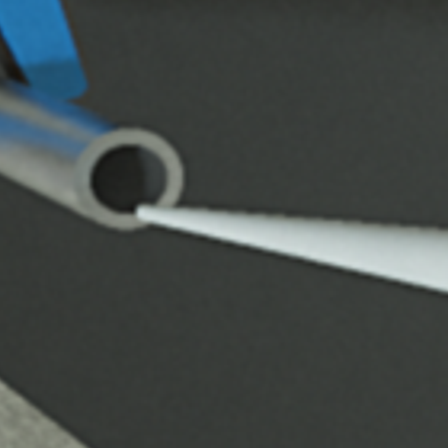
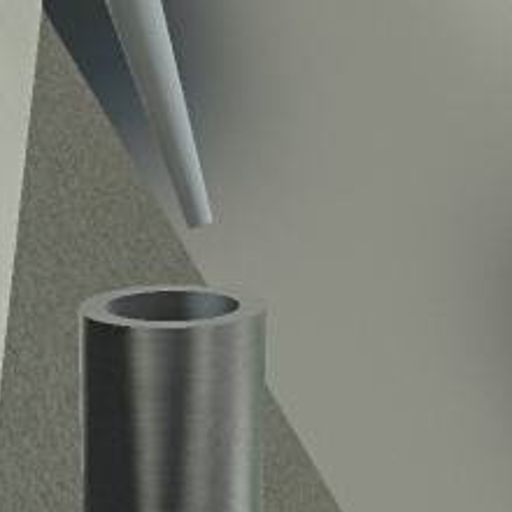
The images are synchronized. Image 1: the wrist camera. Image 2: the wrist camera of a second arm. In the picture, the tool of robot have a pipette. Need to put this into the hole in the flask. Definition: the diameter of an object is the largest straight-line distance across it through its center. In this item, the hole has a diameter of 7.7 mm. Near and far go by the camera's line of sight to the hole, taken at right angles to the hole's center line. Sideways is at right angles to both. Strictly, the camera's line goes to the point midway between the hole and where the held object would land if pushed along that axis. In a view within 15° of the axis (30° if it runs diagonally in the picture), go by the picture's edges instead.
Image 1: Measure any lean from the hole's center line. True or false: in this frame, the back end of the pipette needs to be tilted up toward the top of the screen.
False

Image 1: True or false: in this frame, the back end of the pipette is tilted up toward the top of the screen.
True

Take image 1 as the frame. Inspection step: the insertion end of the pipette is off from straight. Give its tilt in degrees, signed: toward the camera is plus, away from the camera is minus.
12.1°

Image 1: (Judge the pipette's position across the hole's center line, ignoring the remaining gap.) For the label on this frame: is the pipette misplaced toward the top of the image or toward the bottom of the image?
Bottom

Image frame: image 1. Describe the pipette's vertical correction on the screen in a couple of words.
Move it up
